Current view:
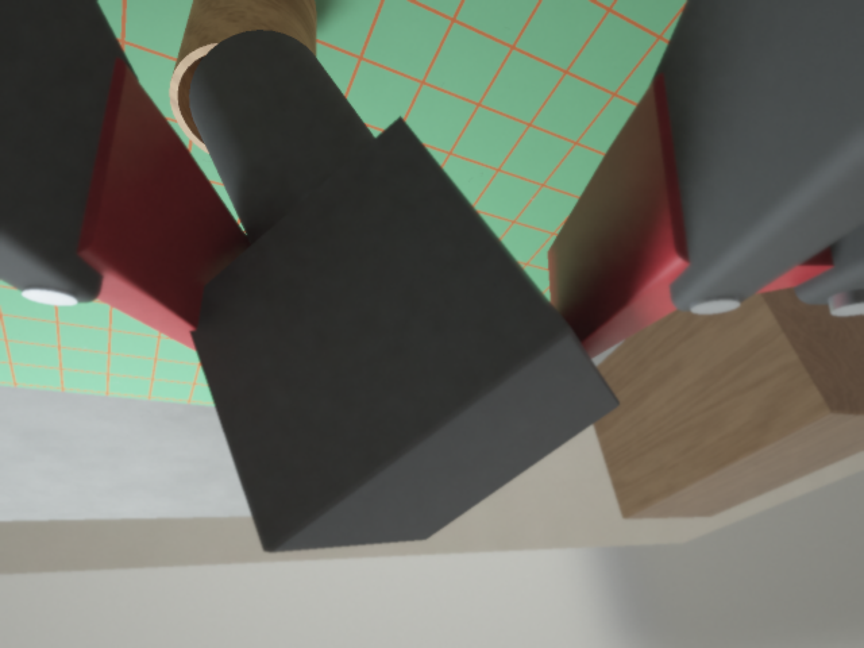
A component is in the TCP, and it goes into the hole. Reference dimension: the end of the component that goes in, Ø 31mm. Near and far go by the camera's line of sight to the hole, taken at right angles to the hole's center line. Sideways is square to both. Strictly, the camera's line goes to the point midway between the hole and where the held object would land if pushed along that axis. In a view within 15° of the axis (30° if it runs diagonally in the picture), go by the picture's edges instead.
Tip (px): (262, 100)
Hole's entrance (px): (245, 111)
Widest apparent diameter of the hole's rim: 136 px
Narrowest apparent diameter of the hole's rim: 106 px
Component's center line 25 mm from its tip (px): (301, 166)
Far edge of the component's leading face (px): (257, 160)
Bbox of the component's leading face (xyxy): [189, 30, 327, 159]
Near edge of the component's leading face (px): (268, 30)
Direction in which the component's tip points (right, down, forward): [-0.47, -0.74, 0.49]
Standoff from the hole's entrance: 12.5 mm
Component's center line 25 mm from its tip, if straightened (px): (255, 173)
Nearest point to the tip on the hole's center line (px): (241, 142)

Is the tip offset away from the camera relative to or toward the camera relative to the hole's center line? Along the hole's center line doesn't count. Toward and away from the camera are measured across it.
Toward

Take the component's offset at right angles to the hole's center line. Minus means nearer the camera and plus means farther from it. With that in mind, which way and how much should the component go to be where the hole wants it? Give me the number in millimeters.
+12.2 mm

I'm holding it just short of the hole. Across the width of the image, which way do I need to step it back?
To the left.

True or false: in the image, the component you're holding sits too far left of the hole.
False

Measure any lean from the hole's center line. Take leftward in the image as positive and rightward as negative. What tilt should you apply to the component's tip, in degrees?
-20°

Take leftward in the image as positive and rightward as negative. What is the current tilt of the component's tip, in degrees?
20°

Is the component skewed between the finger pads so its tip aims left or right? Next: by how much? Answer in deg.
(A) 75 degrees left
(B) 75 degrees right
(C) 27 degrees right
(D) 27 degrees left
D
